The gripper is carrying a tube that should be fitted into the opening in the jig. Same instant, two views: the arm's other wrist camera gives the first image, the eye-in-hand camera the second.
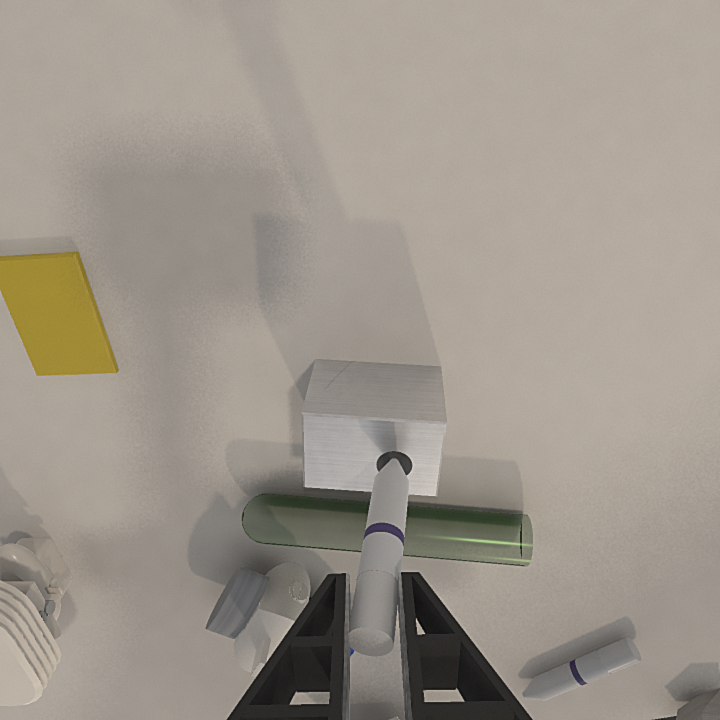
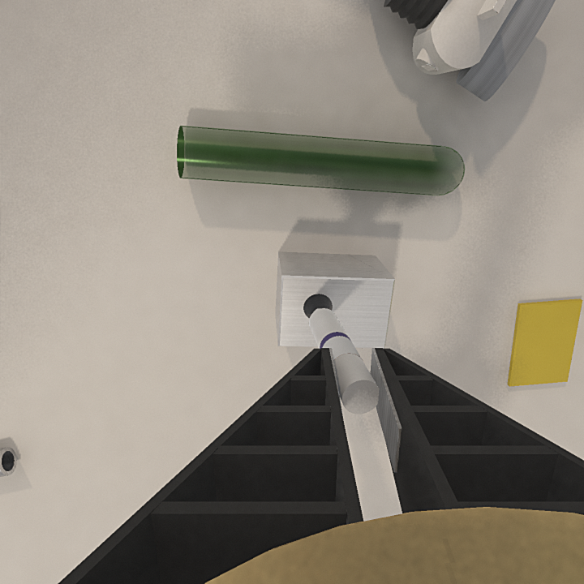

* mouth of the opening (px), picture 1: [394, 465]
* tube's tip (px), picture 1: [394, 461]
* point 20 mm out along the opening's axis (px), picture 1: [392, 524]
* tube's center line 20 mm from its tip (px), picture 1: [386, 521]
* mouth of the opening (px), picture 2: [317, 307]
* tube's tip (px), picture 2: [317, 311]
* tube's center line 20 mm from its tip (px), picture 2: [331, 339]
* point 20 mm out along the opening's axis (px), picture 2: [326, 335]
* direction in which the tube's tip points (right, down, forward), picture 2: [-0.14, -0.34, 0.93]
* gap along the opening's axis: 0.0002 m
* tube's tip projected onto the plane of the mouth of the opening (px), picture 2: [317, 311]
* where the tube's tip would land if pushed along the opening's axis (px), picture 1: [394, 461]
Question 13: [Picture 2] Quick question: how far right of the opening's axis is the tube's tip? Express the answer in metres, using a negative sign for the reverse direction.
-0.0004
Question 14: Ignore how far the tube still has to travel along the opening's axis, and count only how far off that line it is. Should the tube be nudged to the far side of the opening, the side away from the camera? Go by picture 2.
No
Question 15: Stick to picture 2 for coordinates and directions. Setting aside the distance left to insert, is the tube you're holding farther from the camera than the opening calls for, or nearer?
Farther
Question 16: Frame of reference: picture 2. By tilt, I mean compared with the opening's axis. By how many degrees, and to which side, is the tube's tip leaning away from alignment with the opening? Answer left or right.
4 degrees, left
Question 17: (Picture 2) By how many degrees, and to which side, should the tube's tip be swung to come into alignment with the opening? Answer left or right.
4 degrees, right
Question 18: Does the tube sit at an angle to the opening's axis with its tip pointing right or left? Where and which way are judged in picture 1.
right
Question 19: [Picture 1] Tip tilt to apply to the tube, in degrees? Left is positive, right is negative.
+4°
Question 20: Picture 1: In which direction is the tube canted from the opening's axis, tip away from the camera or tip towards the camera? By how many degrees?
1 degree towards
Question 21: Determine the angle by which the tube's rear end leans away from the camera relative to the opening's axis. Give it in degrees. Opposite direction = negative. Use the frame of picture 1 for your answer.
+1
